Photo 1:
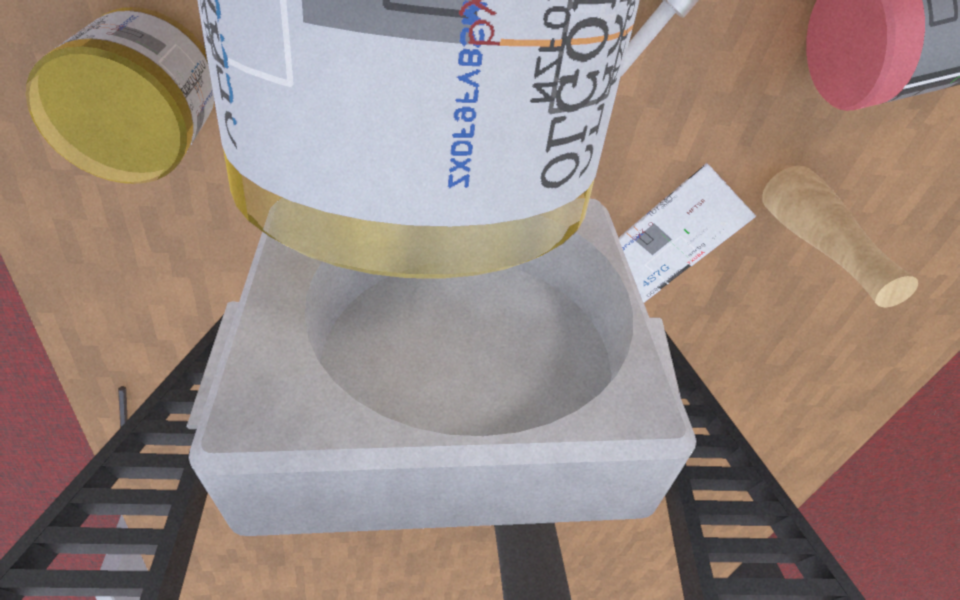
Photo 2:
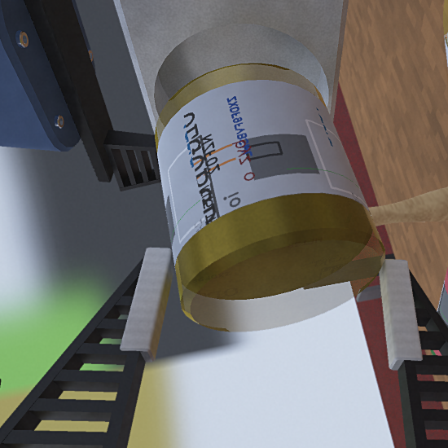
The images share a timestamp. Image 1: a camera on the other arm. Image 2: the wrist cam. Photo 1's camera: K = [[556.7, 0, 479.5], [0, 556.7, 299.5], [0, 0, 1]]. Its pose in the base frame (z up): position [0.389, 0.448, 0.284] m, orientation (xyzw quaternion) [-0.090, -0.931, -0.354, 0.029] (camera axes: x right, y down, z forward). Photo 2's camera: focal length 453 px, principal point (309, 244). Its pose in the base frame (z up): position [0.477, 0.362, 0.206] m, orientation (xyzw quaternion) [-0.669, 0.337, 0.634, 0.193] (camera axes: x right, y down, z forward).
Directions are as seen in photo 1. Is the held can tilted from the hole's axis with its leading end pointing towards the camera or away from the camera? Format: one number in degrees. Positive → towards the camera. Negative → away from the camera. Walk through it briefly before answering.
If it were straight, the held can would be seen about 56° from end-on
It's seen about 64° from end-on
Its tail end leans 64 - 56 = 8° away from the camera, so its leading end points towards the camera
Answer: +8

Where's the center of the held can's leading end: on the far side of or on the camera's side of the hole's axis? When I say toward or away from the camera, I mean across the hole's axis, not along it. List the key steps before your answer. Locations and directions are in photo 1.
Photo 1: leading end at (415, 189), hole at (471, 294)
Photo 2: leading end at (243, 131), hole at (244, 105)
Let g be the gap along the axis, d the offset away from photo 1's camera, and s the offset to the right in photo 1
s ≈ -10.4 mm
In photo 1 it looks 16.7 mm out along the axis: 0.71 g + 0.7 d + 0.05 s = 16.7
In photo 2 it looks -1.0 mm across the axis (right is positive): 1.0 d - 0.04 s = -1.0
Solving: g = 25.6 mm, d = -1.4 mm
Answer: camera's side

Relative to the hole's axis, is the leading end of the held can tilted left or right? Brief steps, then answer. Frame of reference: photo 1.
Leading end at (415, 189)
20 mm back along its center line: (421, 60)
If it were straight, that would be at (412, 67)
The difference has a component of 8.3 px right
At about 7.13 px/mm, that's 8.3 / 7.13 = 1.2 mm
Its tail end leans asin(1.2 / 20) = 3° that way, so its leading end points left
Answer: left
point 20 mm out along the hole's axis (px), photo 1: (476, 212)
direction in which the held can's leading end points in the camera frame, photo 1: [-0.11, 0.80, 0.59]
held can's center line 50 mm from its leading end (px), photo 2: (280, 263)
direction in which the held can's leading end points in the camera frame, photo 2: [-0.27, -0.84, 0.46]
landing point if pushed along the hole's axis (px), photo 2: (239, 81)
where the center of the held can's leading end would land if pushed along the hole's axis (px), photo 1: (418, 298)

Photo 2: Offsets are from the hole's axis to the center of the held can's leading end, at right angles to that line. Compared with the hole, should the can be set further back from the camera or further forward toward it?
Further back

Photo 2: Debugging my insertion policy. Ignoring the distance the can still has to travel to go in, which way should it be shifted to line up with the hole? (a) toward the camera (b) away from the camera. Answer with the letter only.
b
